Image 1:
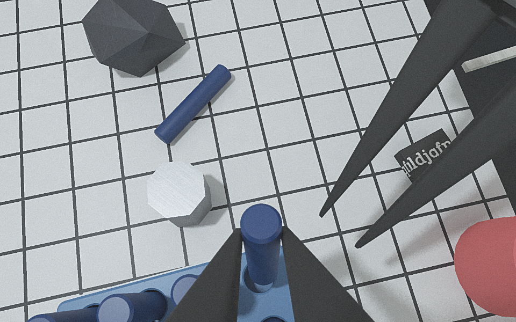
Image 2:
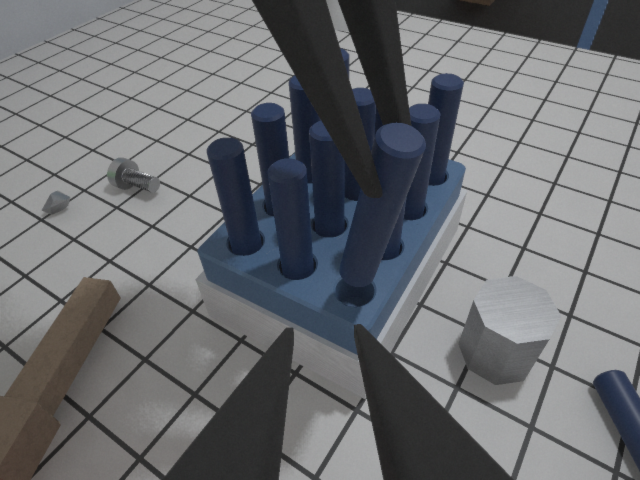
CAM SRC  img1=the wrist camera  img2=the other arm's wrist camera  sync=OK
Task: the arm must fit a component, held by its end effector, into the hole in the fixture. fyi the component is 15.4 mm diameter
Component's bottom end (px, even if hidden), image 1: (263, 270)
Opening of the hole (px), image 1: (259, 276)
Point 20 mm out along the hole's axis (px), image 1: (259, 275)
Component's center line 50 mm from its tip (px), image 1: (262, 243)
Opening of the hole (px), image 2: (354, 289)
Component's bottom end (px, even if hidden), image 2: (356, 273)
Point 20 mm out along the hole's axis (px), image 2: (355, 260)
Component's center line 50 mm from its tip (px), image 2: (382, 195)
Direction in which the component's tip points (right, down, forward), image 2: [-0.11, 0.59, 0.80]
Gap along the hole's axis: 15.8 mm
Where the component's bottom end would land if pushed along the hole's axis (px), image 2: (355, 295)
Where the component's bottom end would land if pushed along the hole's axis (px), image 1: (262, 271)
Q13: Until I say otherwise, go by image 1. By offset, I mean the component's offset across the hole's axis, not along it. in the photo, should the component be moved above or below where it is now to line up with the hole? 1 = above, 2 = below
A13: 2
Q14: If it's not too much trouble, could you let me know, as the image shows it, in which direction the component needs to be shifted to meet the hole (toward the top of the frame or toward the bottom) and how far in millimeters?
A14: Toward the bottom of the frame, 2.5 mm
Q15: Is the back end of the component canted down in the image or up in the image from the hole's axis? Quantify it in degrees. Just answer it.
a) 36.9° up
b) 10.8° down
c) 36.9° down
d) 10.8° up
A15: d
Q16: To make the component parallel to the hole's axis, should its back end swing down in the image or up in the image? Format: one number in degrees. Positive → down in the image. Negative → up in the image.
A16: 10.8
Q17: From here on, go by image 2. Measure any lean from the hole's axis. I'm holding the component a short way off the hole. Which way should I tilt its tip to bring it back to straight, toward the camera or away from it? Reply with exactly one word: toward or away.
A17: toward
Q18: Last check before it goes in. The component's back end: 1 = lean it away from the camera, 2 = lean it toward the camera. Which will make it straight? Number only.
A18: 1
